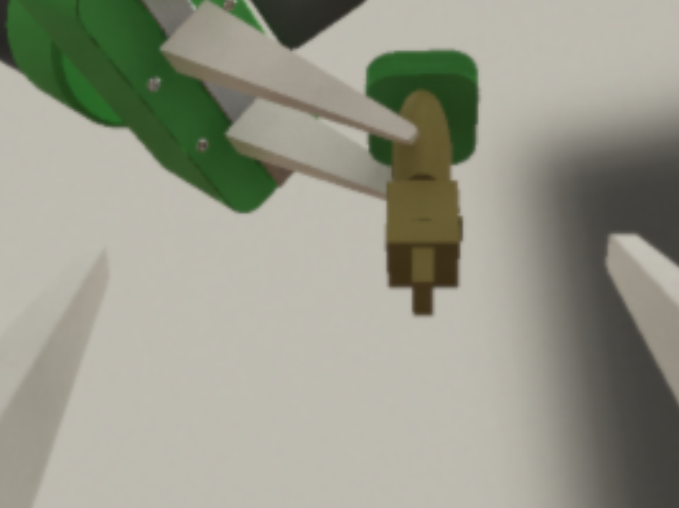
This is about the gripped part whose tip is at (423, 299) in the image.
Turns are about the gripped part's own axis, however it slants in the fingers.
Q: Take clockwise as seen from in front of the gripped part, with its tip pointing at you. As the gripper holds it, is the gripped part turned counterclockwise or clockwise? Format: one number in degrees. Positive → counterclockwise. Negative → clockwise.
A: -19
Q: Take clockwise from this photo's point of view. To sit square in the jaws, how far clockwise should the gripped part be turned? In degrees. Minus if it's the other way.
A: -19
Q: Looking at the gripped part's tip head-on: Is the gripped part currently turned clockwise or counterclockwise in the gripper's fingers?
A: Clockwise
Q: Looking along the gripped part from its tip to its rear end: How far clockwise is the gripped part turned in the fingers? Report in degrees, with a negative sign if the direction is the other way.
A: 19
